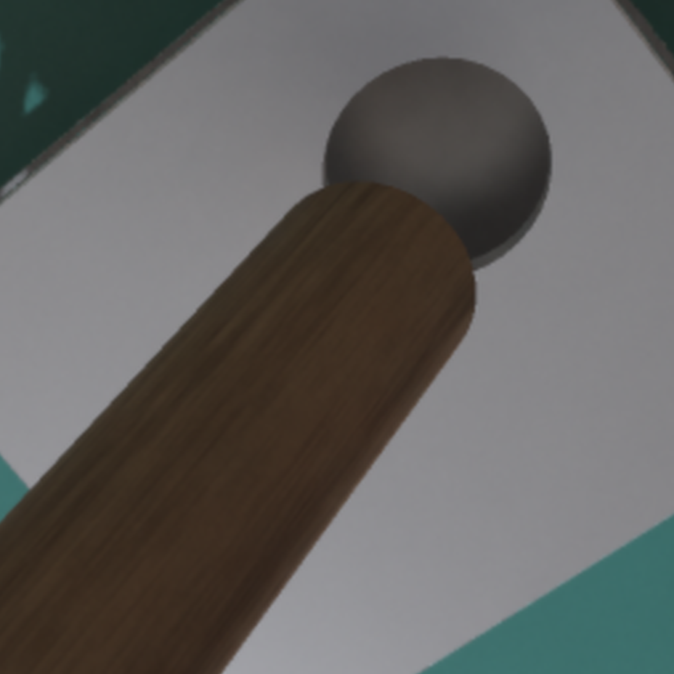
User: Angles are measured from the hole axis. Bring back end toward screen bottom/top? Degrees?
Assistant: Toward screen top, 12°

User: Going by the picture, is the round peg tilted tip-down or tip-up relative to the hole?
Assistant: tip-up

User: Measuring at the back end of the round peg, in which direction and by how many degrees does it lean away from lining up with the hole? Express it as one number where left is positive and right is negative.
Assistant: +17°

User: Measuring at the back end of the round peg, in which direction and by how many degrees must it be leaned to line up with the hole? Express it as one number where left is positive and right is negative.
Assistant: -17°

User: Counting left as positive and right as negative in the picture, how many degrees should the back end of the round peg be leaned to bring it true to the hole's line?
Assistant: -17°

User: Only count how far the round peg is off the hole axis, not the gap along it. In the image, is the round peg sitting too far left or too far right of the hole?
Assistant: Left

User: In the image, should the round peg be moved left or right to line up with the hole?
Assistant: Right
